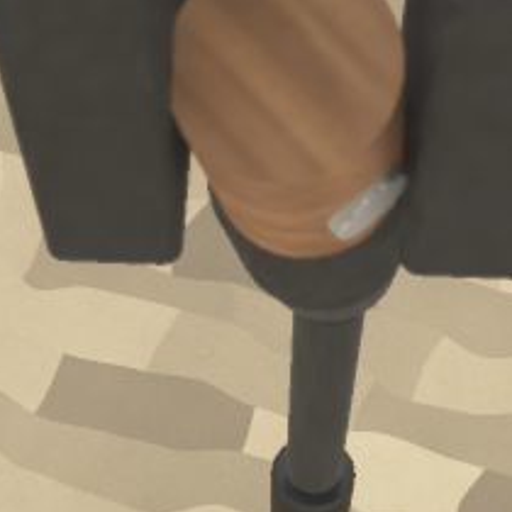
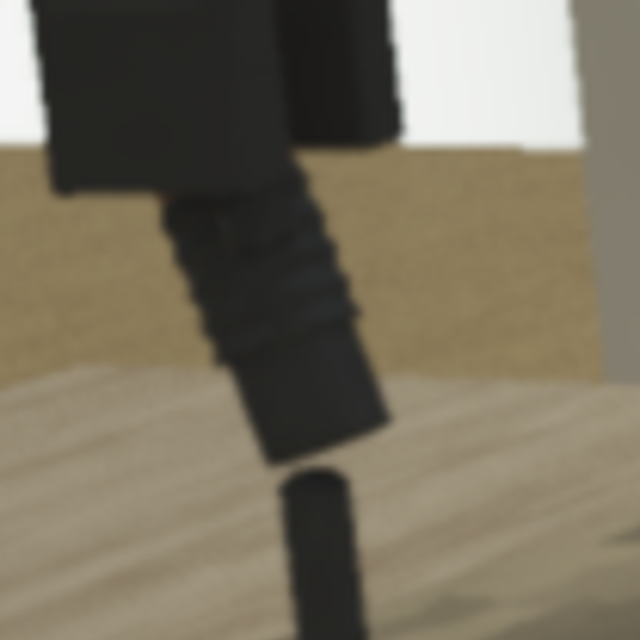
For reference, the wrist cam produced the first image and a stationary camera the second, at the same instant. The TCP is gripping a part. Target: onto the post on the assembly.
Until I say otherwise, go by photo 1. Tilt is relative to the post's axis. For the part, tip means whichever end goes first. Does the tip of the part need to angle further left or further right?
Further left
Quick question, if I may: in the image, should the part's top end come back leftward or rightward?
It should come back 5° rightward.
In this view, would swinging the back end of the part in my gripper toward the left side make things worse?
Yes
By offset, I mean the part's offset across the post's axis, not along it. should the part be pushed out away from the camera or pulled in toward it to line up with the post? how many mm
pulled in toward the camera, 1.9 mm
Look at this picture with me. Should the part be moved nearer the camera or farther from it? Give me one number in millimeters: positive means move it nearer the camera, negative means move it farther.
+1.9 mm
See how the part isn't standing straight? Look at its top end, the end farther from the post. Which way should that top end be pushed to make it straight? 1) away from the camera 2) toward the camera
1
